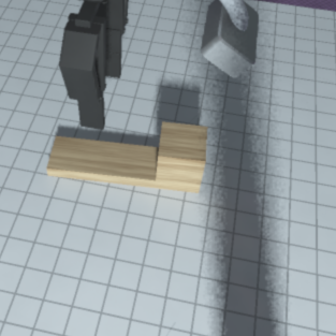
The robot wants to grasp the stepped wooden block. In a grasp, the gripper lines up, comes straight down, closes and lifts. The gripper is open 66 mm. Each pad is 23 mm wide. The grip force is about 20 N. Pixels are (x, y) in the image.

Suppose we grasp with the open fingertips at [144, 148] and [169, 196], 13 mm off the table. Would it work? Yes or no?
No
